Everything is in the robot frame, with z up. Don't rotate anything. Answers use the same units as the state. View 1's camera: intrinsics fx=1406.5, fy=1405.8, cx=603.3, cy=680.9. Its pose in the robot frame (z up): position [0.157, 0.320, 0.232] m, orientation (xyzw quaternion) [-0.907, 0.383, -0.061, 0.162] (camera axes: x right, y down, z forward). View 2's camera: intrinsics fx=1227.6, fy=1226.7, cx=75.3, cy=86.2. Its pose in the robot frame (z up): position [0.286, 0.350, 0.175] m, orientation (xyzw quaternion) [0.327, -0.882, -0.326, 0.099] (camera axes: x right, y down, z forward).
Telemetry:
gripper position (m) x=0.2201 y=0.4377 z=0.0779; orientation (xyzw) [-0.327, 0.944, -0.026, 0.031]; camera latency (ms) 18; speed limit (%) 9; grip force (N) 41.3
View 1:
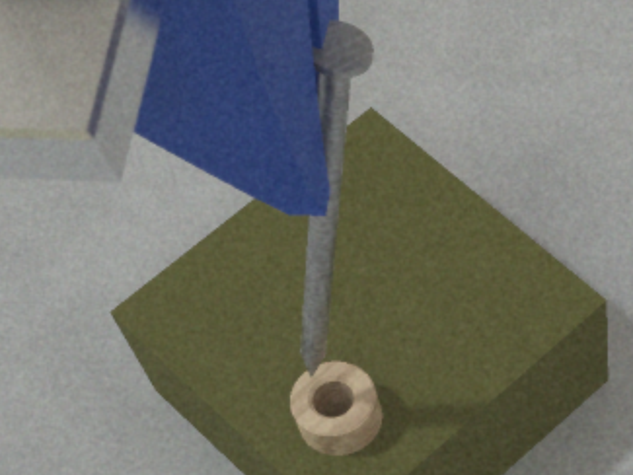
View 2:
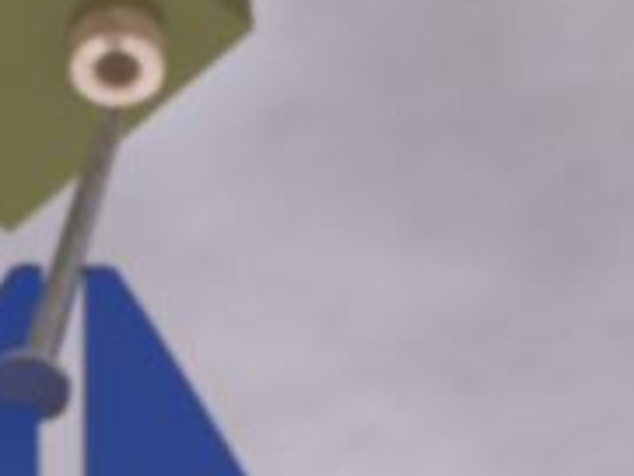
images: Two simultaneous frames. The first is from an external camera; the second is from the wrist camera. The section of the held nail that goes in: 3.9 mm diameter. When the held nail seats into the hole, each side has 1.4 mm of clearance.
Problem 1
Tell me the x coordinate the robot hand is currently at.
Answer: 0.2201 m
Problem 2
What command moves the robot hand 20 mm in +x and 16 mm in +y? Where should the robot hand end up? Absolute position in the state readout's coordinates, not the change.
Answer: x=0.2401 y=0.4537 z=0.0779
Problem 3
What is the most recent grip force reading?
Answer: 41.3 N
